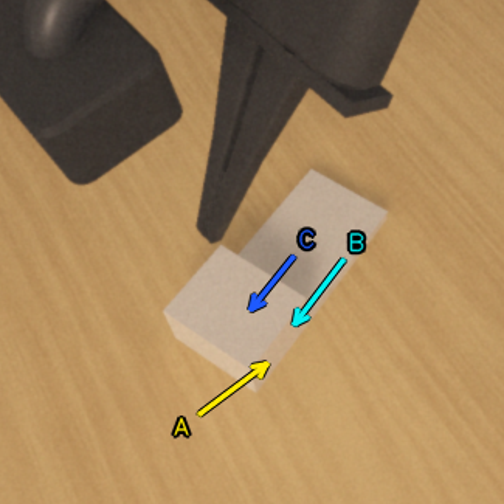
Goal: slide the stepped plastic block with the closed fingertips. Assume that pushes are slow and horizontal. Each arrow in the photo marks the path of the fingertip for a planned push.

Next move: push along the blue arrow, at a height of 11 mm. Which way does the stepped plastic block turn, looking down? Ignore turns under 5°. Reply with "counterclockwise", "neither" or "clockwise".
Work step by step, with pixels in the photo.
The push goes from [293, 257] to [251, 309].
In the photo, it goes mostly down.
The center of mass is at [262, 293].
The push's line passes through the center of mass.
Pushing down, through the center of mass, slides it with almost no turn.
Answer: neither
